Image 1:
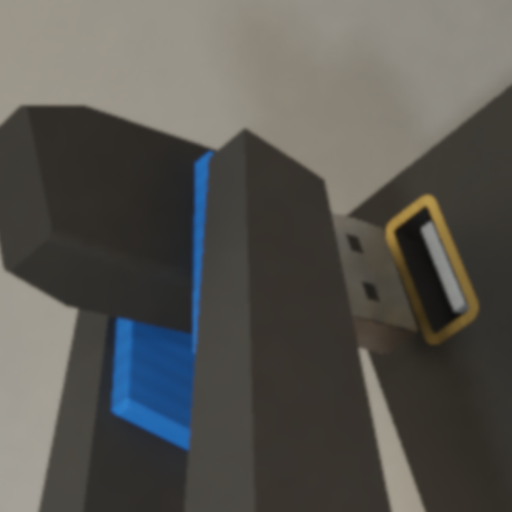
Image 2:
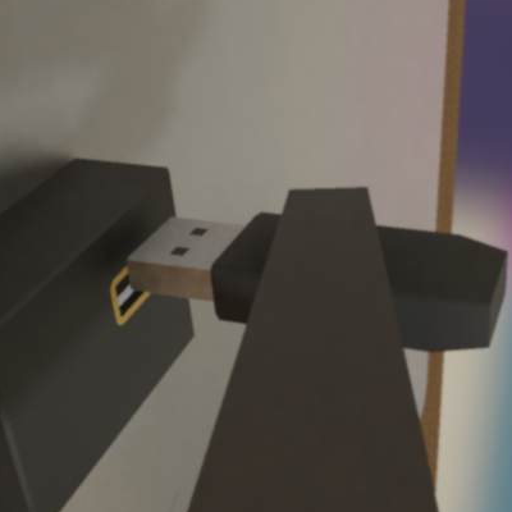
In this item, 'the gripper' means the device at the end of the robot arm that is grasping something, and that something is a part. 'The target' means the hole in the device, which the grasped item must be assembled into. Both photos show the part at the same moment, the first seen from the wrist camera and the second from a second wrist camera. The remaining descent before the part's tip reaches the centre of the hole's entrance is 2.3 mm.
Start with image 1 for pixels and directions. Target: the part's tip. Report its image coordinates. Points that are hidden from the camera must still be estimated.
(384, 290)

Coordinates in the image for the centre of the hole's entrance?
(430, 268)

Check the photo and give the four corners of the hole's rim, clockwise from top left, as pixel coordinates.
(392, 230), (427, 203), (471, 309), (433, 335)

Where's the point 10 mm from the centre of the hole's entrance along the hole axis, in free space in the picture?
(362, 248)

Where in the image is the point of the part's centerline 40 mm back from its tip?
(58, 198)

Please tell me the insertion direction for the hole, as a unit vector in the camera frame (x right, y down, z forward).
[0.72, 0.23, 0.65]

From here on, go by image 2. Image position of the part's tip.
(151, 251)

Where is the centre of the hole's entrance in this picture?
(141, 277)

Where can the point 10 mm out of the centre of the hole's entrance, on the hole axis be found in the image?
(211, 286)

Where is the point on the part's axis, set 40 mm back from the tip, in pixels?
(462, 293)

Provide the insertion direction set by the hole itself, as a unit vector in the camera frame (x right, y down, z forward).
[-0.95, -0.11, 0.28]

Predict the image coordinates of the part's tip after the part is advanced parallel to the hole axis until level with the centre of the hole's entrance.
(135, 249)

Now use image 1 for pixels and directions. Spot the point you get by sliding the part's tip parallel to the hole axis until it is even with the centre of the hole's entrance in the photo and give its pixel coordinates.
(399, 294)

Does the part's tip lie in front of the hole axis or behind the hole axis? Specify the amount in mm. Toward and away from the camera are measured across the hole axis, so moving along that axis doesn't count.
behind, 2.8 mm

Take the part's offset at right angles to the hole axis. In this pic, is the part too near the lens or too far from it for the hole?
Too far

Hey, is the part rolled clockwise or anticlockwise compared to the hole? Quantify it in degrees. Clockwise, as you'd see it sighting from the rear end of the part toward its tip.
clockwise, 2.0 degrees

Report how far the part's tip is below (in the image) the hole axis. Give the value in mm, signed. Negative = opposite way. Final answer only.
3.2

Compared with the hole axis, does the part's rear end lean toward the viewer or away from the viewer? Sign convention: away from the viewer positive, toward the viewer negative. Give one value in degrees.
0.0

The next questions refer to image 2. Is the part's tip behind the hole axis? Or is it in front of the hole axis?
in front
